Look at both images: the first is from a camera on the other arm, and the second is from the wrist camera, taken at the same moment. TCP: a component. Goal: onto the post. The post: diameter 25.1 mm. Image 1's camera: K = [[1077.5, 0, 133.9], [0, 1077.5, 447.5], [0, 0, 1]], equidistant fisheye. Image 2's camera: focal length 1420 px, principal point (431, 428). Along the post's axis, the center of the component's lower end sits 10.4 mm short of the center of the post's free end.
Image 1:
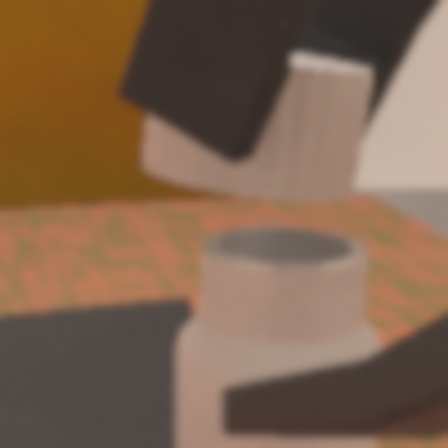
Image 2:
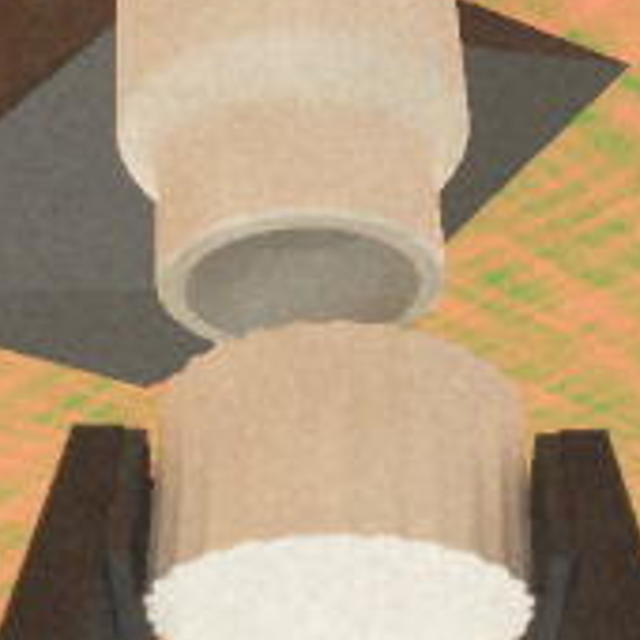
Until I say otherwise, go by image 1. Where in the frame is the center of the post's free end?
(284, 244)
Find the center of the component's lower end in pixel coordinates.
(248, 176)
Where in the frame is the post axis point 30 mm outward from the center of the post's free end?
(289, 45)
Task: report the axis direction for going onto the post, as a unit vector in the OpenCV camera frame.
[0.01, 0.90, 0.43]
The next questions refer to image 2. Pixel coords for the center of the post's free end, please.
(303, 290)
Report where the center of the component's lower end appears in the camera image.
(343, 420)
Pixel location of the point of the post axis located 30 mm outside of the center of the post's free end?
(320, 623)
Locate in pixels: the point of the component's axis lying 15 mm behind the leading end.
(341, 578)
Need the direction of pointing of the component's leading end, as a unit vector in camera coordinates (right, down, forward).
[-0.02, -0.87, 0.49]
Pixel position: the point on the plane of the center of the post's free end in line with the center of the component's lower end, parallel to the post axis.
(336, 315)
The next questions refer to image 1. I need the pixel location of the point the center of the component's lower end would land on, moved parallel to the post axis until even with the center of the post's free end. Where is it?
(247, 244)
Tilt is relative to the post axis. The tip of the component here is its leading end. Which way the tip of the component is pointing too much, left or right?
It points too much to the left.
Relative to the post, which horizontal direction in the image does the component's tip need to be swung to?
Right
